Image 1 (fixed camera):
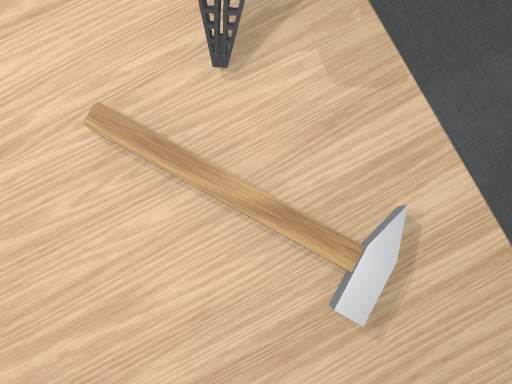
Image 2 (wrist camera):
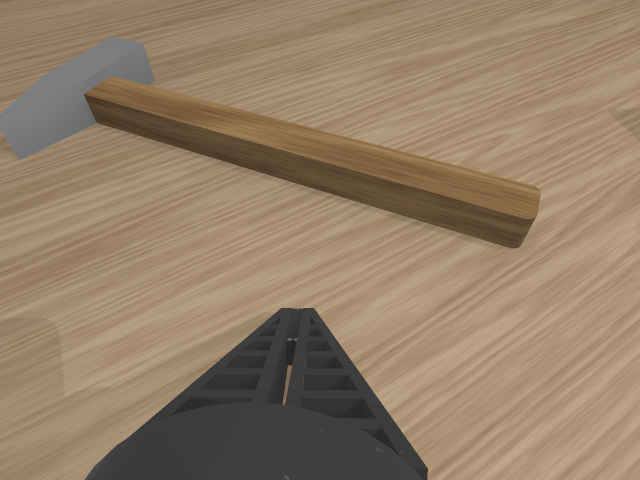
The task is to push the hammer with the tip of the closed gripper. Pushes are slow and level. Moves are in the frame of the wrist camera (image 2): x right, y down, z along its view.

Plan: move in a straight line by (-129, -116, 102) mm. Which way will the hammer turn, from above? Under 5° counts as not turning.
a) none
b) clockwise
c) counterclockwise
a
